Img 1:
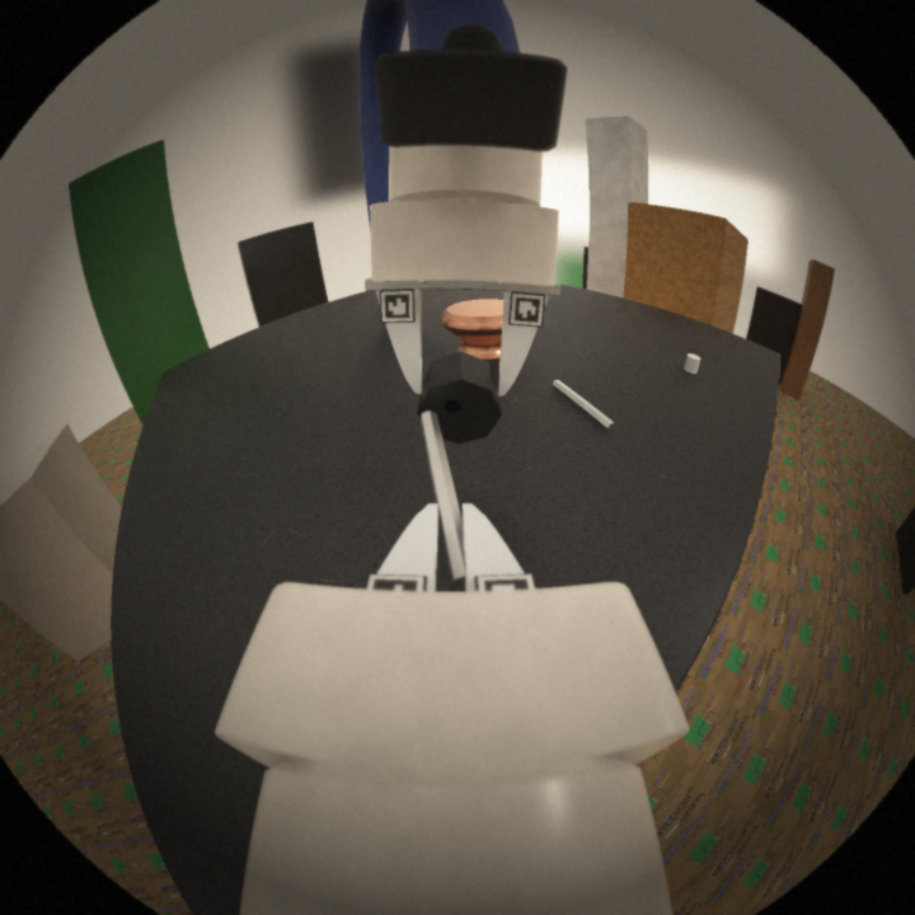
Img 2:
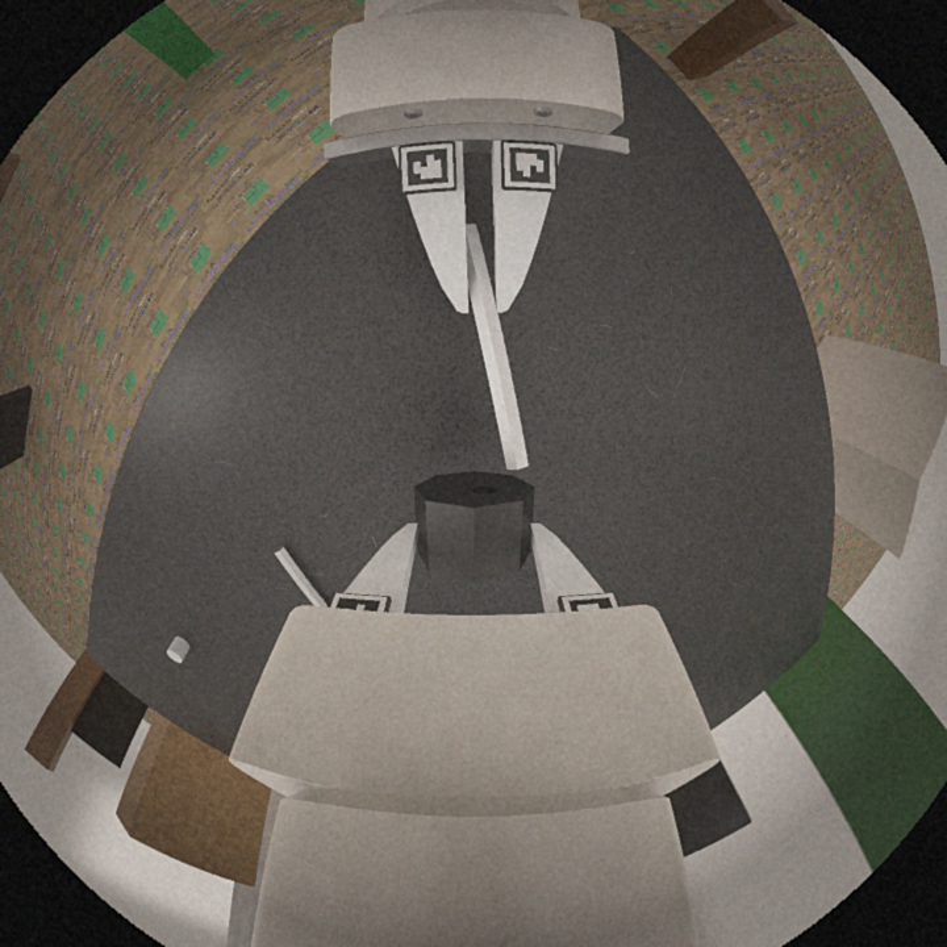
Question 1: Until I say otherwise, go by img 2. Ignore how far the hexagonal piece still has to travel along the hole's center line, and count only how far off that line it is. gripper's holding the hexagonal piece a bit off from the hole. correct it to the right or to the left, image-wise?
to the left
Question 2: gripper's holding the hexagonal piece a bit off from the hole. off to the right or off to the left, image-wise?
to the right
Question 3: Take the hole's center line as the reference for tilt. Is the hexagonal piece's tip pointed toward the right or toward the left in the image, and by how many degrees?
Toward the right, 12°
